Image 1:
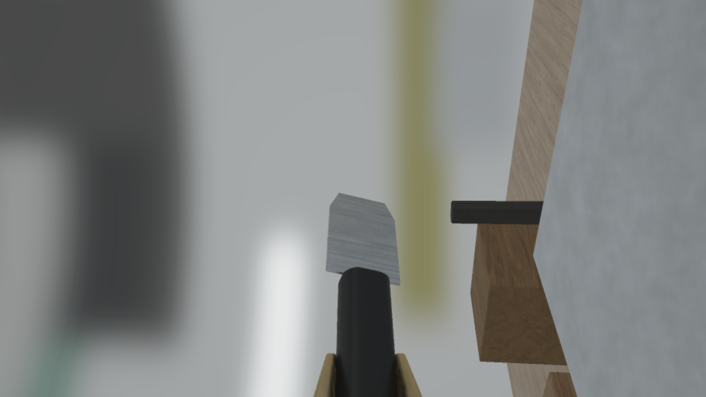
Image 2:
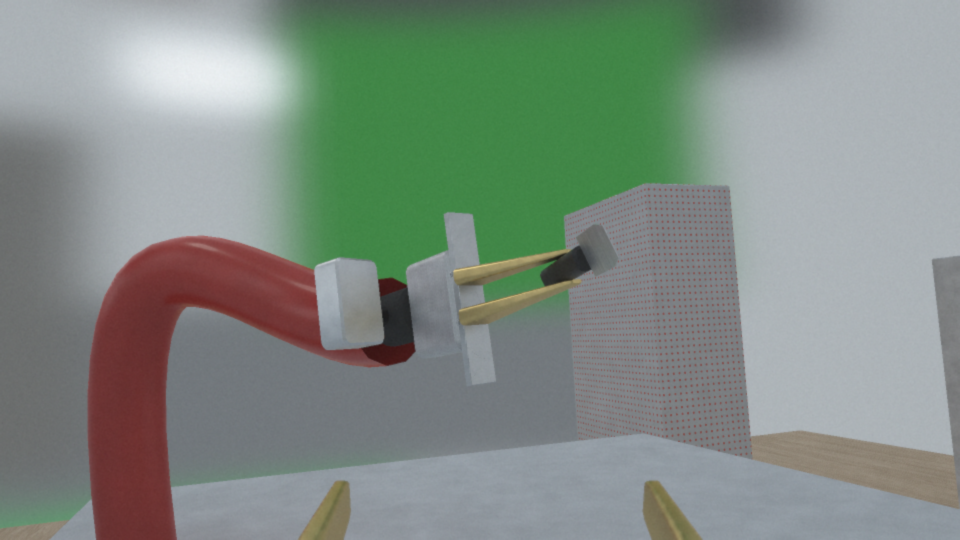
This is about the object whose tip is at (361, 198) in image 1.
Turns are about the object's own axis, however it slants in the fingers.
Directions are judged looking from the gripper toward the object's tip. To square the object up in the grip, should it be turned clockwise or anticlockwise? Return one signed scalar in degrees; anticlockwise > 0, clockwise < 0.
18
